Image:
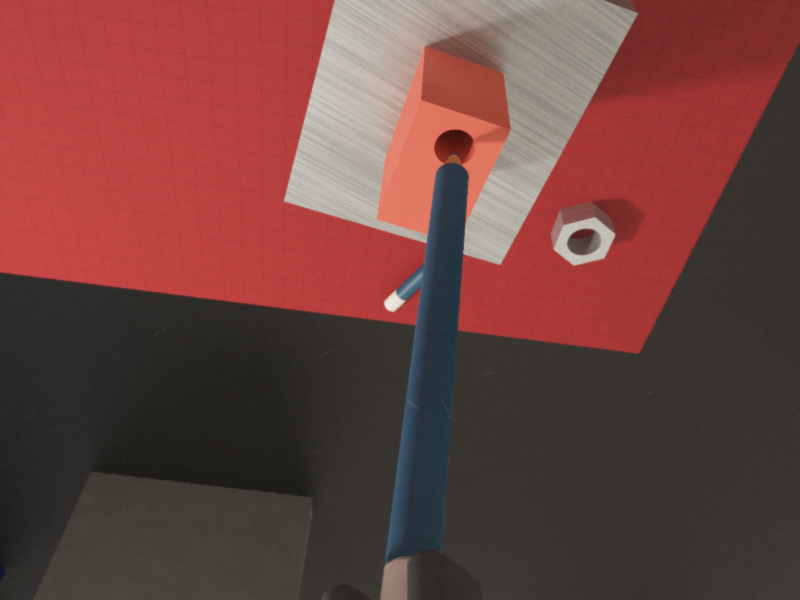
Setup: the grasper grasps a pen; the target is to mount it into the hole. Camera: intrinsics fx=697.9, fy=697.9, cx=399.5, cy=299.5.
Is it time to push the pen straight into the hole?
No. Swing the pen's back end 3° right and 4° closer to the camera, pivoting on its leading end. Then guide it straight in.

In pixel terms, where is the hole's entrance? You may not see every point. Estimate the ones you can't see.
(454, 147)

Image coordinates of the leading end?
(454, 153)

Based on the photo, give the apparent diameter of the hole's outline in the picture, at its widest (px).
41

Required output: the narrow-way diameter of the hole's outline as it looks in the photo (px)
36

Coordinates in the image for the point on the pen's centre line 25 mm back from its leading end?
(449, 203)

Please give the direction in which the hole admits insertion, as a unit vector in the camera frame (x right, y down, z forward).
[0.05, -0.67, 0.74]

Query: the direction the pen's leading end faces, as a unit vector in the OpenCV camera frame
[0.11, -0.71, 0.69]

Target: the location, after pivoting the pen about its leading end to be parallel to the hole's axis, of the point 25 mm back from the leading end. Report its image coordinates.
(454, 198)

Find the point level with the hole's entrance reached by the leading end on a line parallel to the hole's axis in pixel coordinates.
(454, 146)
